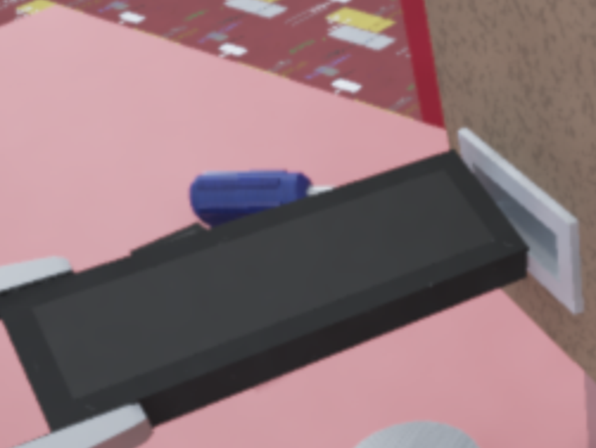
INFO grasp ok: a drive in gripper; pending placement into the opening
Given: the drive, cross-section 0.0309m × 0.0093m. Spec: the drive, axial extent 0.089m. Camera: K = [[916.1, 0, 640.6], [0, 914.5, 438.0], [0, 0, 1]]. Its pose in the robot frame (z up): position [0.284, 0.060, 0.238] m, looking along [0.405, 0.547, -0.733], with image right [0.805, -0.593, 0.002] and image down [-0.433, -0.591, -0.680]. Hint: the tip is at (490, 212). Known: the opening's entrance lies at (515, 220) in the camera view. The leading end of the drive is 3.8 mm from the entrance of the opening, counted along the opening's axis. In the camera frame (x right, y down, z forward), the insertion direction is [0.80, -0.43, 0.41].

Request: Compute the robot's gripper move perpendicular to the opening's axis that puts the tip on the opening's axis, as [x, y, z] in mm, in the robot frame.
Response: [0.0, -3.4, -1.8]
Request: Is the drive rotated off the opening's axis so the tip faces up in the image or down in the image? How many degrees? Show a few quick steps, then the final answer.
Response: Tip at (490, 212)
50 mm back along its center line: (257, 297)
If it were straight, that would be at (259, 300)
The difference has a component of 3.7 px up in the image
At about 5.53 px/mm, that's 3.7 / 5.53 = 0.7 mm
Its tail end leans asin(0.7 / 50) = 1° that way, so its tip points down in the image
So: Down, 1 degree
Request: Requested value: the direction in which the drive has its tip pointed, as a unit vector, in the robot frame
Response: [1.00, -0.02, 0.00]
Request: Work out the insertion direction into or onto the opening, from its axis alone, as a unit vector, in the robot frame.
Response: [1.00, 0.00, 0.00]
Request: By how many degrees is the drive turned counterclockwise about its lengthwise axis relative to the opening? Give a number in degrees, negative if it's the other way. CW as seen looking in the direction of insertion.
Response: -15
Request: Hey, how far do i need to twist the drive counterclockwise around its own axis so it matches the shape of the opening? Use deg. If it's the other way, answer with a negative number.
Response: 15
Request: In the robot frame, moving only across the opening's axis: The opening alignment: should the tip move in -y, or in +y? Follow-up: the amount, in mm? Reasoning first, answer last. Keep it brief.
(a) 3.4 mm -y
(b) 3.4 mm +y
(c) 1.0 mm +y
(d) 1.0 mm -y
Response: Move down in the image ≈ 3.4 mm, along [0.00, -0.59, -0.81]
Move away from the camera ≈ -1.7 mm, along [0.00, 0.81, -0.59]
y: 3.4 × -0.59 + -1.7 × 0.81 = -3.4 mm
So: a
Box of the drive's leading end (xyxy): [454, 147, 529, 277]
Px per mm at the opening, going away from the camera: 1.8
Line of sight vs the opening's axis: 67 degrees
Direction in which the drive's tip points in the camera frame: [0.82, -0.42, 0.39]
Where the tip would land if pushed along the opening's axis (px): (505, 206)
